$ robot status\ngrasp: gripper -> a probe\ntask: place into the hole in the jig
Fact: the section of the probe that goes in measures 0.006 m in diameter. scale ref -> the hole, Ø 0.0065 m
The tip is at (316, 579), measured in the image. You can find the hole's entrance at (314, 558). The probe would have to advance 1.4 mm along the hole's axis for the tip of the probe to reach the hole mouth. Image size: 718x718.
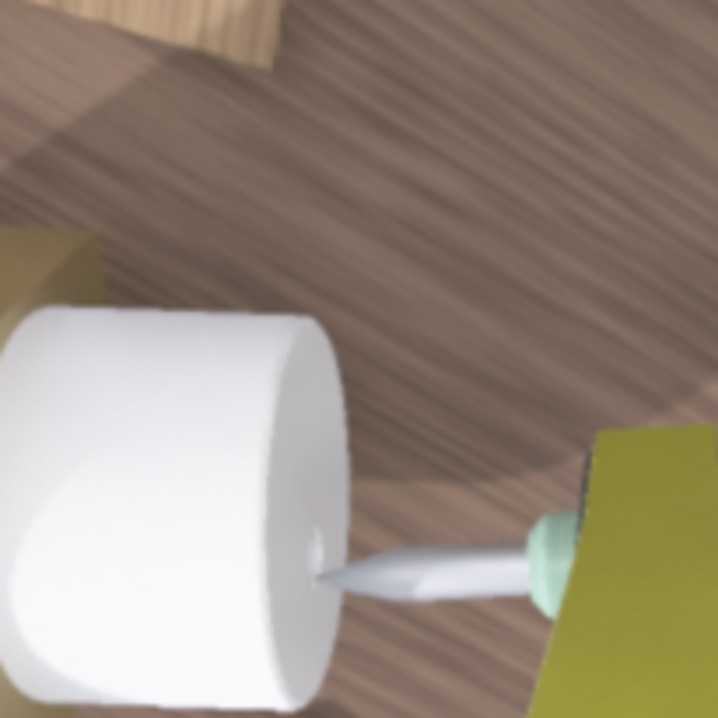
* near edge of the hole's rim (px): (308, 557)
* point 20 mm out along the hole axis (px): (489, 563)
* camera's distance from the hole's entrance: 17.0 cm
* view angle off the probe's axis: 74 degrees
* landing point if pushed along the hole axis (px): (304, 579)

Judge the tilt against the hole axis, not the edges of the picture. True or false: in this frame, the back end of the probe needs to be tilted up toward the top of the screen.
False

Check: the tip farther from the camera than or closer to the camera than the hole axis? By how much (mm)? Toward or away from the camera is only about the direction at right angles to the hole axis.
closer, 5.1 mm

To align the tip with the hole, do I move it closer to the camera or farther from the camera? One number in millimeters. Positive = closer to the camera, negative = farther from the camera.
-5.1
